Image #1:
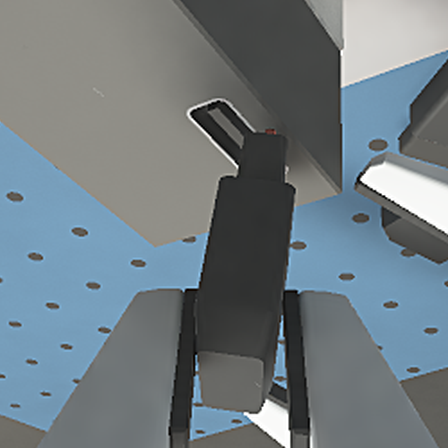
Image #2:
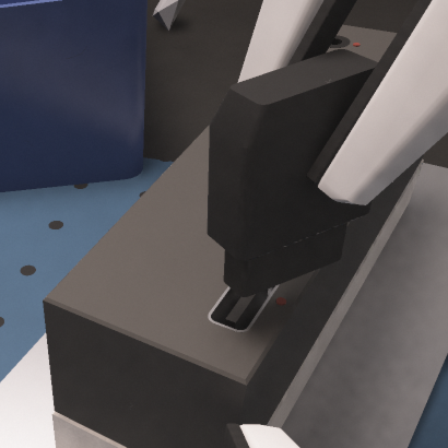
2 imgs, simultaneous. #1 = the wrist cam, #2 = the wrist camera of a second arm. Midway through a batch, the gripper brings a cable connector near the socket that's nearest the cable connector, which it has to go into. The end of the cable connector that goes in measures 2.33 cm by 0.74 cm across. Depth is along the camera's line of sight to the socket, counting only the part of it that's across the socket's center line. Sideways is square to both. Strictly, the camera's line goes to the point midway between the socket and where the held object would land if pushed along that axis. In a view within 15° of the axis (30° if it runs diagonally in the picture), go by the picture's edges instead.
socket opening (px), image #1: [239, 142]
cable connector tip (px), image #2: [282, 269]

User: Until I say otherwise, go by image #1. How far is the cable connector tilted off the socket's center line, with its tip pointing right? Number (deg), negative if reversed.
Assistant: 4.7

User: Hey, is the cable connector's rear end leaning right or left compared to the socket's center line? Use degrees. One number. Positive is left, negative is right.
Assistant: 4.7

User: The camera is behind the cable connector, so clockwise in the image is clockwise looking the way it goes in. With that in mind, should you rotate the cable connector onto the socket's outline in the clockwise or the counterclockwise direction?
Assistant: Rotate it in the counterclockwise direction.

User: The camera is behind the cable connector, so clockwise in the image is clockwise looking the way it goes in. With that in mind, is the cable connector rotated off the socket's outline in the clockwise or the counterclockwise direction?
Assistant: It's rotated off in the clockwise direction.

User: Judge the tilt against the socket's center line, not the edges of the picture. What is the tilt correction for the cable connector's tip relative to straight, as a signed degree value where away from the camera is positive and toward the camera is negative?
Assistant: +1.6°

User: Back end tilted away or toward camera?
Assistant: away
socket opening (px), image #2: [249, 291]
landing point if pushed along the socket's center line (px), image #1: [266, 135]

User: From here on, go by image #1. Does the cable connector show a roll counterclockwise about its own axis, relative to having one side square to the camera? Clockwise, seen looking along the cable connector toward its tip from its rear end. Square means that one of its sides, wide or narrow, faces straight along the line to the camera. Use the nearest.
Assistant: yes
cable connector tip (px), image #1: [264, 172]
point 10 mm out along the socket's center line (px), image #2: [256, 254]
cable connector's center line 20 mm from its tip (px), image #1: [248, 271]
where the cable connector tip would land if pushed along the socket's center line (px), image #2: [275, 301]

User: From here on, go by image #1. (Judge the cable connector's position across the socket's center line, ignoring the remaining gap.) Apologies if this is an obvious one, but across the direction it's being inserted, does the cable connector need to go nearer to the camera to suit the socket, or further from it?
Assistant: further

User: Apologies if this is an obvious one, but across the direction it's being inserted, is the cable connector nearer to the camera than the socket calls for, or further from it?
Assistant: nearer
